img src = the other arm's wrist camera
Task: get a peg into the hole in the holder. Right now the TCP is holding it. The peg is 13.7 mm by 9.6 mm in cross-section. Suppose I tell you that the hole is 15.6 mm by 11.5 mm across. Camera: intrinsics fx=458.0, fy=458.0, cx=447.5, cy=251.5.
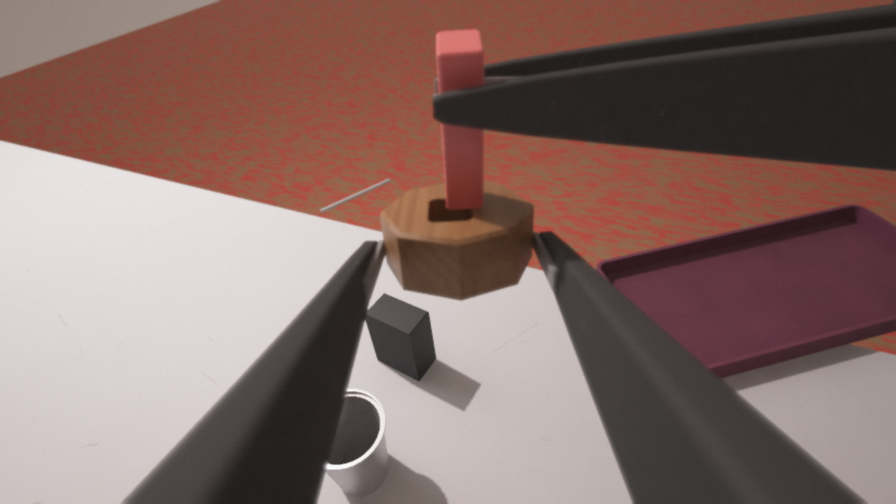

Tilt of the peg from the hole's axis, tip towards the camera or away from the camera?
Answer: away
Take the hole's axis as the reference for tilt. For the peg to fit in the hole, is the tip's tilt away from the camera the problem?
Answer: Yes
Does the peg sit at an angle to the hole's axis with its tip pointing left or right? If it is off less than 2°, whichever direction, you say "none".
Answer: none
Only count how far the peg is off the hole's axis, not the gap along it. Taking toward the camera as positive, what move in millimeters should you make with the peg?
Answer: 5 mm
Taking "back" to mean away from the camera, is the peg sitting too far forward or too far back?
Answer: too far back
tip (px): [464, 194]
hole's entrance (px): [450, 209]
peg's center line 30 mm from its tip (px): [460, 85]
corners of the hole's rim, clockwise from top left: [428, 199], [470, 196], [473, 220], [426, 223]
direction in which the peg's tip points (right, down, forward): [0.05, 0.73, 0.69]
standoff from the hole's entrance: 0.2 cm
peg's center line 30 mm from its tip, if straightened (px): [459, 75]
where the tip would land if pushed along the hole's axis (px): [464, 200]
